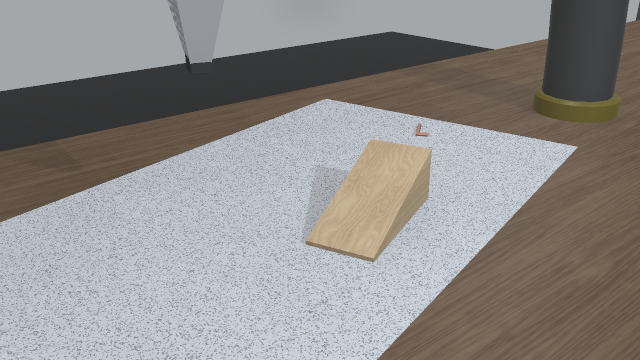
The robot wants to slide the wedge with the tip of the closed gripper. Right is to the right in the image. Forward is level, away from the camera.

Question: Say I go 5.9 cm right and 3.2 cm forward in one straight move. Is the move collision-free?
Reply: Yes
